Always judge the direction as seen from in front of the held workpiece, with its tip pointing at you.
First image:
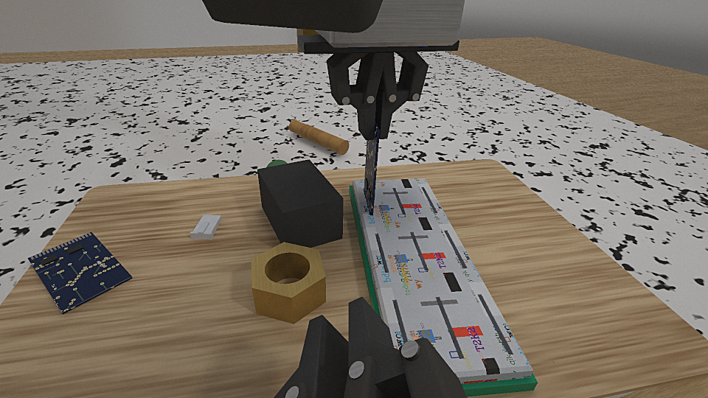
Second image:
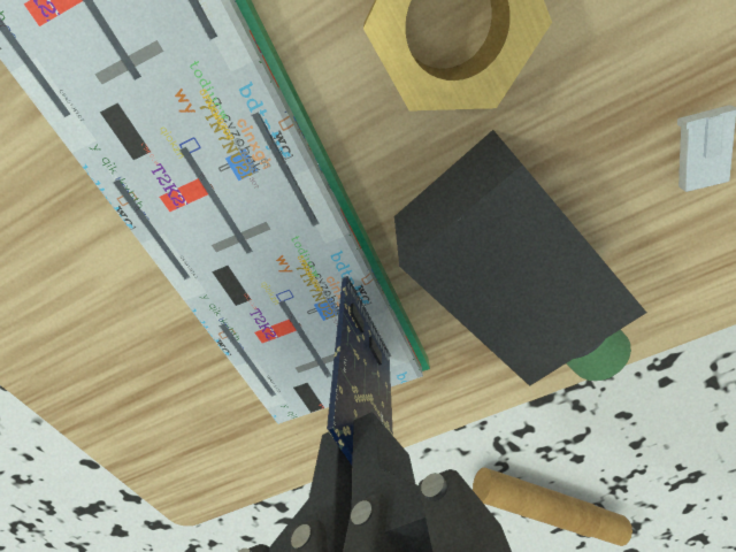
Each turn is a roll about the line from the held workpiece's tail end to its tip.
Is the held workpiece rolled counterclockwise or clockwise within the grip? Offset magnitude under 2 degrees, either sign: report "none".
counterclockwise

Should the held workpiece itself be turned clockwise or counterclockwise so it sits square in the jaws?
clockwise

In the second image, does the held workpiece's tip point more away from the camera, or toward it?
away
